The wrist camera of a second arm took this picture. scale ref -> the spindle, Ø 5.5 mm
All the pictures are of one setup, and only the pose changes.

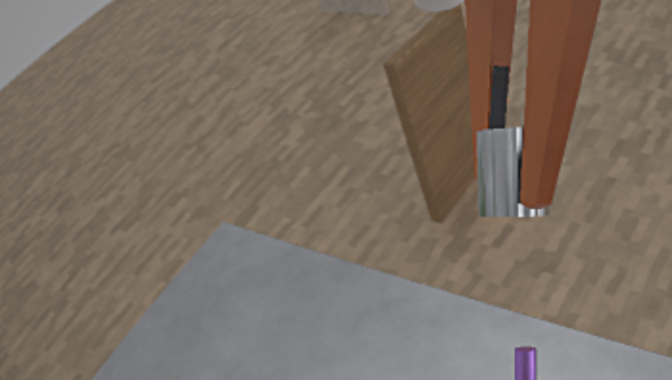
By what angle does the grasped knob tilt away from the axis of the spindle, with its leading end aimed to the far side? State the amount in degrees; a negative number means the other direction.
0

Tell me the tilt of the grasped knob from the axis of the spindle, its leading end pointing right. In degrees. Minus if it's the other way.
1

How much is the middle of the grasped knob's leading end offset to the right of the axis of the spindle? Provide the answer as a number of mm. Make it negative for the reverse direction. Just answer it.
-3

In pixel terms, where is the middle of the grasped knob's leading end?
[514, 216]

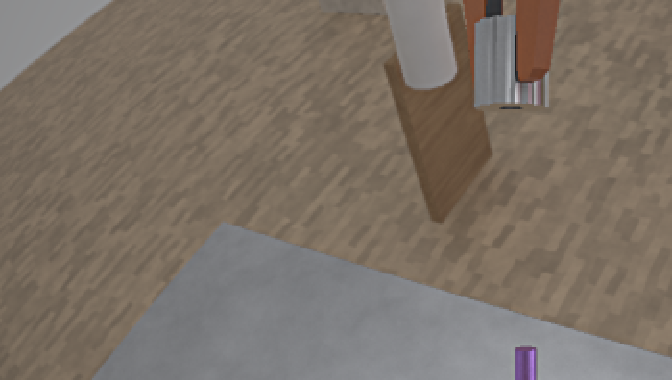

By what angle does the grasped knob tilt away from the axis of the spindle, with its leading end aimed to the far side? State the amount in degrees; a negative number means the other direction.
0

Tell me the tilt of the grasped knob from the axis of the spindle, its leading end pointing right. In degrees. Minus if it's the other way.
0

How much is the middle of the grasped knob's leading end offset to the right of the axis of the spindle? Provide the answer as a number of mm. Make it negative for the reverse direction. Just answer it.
-4

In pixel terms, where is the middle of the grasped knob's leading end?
[511, 108]

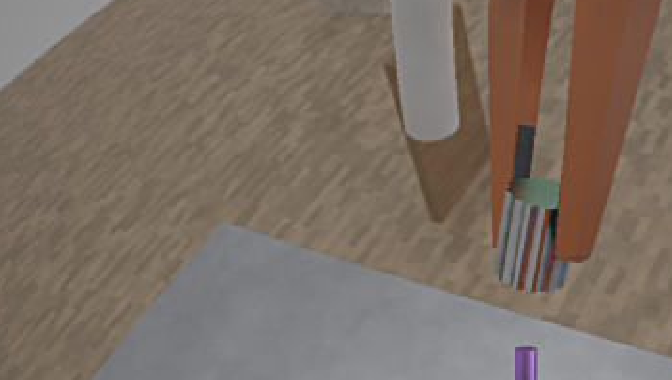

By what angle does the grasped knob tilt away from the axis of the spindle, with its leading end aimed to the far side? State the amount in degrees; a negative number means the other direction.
24

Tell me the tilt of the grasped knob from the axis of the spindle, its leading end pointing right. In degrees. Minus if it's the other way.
-9

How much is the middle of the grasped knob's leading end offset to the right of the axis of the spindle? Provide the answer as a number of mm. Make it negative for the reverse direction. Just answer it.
1

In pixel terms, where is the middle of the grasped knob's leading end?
[530, 273]
